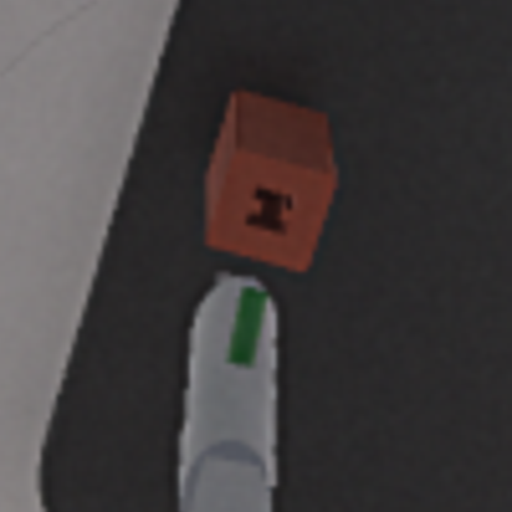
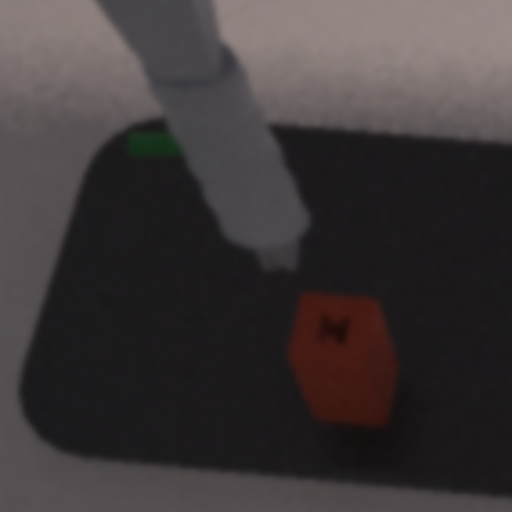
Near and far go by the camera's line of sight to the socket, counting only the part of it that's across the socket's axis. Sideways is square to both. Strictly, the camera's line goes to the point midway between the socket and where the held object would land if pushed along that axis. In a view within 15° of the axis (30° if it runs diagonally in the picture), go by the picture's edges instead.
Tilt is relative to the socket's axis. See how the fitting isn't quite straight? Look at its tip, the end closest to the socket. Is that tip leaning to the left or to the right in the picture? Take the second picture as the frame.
Right
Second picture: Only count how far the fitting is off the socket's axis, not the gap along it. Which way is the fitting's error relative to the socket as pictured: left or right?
Left
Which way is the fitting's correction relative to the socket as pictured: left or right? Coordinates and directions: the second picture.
Right
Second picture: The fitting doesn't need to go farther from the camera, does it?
Yes, it does.
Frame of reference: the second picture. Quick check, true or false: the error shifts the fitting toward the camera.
True
